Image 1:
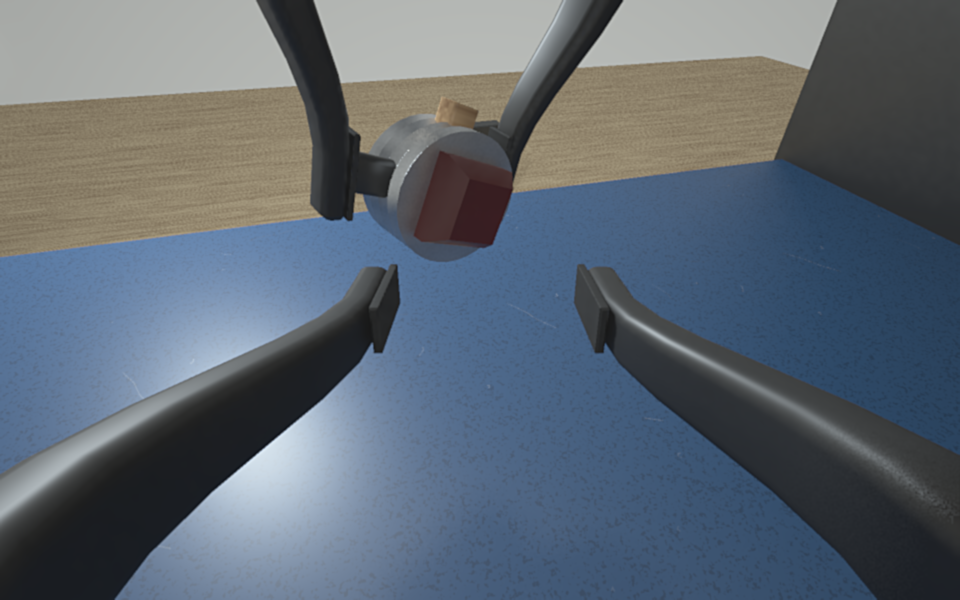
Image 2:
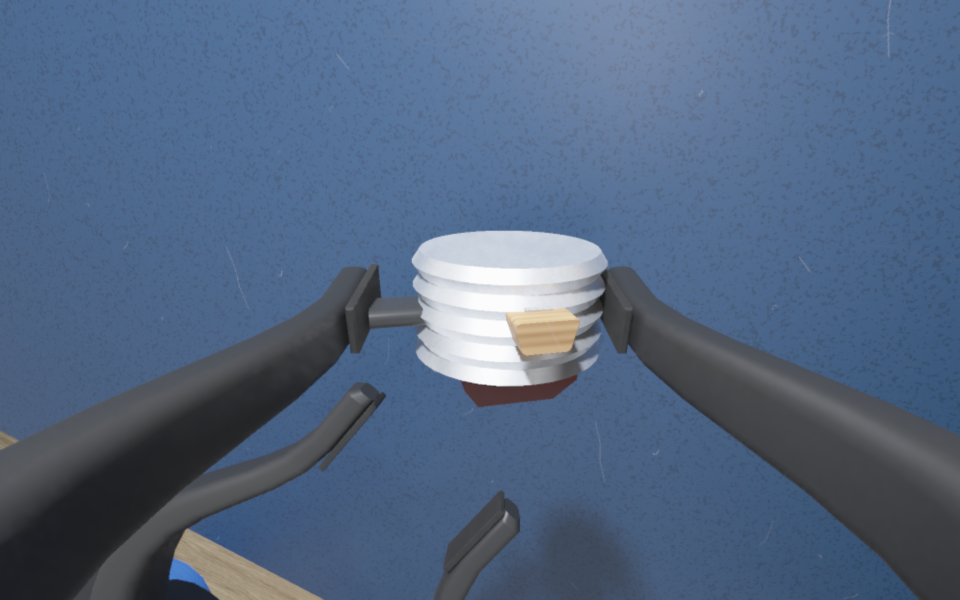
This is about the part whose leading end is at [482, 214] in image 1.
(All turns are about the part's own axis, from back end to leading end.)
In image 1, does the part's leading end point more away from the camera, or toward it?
toward

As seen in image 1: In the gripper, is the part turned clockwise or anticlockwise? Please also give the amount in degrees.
13° clockwise

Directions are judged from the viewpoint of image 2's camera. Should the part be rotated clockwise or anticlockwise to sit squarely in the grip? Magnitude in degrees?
13° clockwise

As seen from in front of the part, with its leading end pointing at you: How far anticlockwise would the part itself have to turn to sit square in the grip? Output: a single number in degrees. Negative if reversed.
+13

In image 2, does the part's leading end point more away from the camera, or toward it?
away
